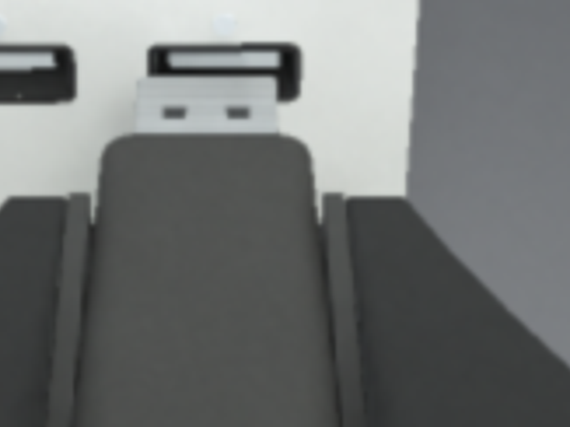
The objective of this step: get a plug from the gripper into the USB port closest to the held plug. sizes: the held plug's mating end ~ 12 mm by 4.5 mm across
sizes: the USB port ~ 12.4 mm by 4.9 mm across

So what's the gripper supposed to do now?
Move the plug 0.0016 m right. Then slide it straight in.
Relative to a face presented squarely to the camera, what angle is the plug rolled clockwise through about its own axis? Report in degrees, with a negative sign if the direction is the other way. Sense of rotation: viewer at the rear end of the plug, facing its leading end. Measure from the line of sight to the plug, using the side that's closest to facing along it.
0
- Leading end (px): (206, 96)
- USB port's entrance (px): (224, 73)
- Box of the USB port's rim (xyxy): [154, 49, 293, 96]
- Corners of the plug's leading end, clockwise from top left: (137, 75), (275, 75), (274, 118), (138, 118)
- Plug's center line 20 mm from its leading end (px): (206, 244)
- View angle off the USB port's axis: 33 degrees
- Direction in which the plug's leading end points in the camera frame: [0.00, -0.48, 0.88]
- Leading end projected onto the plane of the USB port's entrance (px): (206, 77)
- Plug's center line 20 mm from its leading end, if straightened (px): (206, 244)
